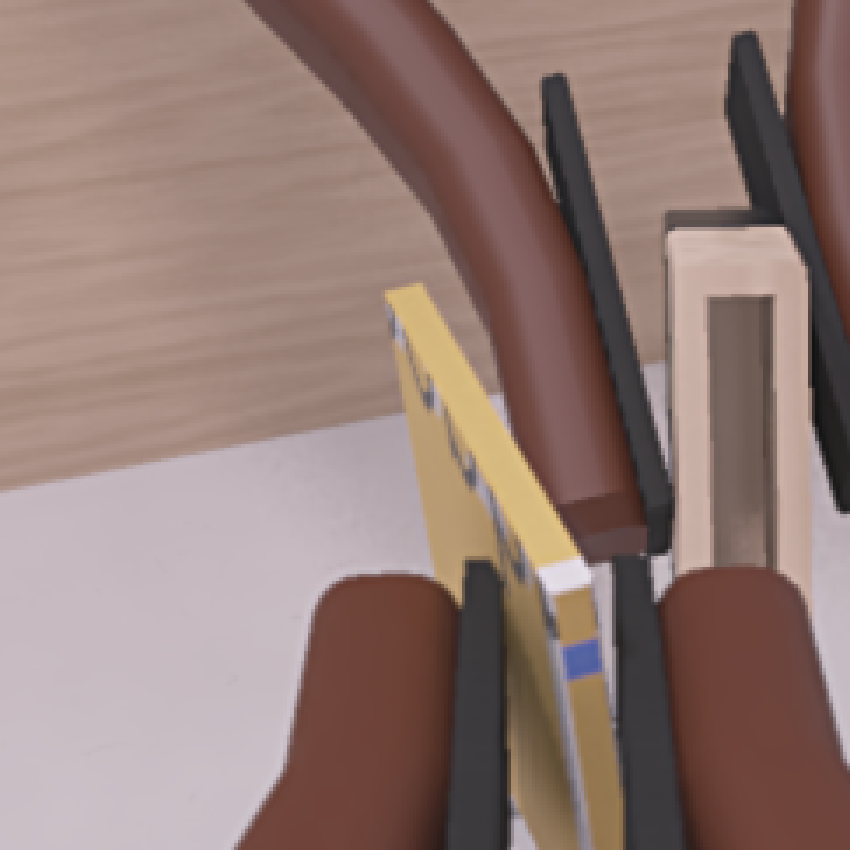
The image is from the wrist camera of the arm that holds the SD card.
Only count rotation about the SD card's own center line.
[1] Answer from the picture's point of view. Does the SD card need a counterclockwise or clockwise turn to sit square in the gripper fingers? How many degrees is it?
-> Clockwise, 6.3°
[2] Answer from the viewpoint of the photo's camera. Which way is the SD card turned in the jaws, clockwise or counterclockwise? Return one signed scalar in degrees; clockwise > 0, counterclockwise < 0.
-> -6.3
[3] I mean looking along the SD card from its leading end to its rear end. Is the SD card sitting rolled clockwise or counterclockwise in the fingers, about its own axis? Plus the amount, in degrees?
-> Clockwise, 6.3°
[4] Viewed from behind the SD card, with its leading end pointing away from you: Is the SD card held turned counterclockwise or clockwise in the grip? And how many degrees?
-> Counterclockwise, 6.3°
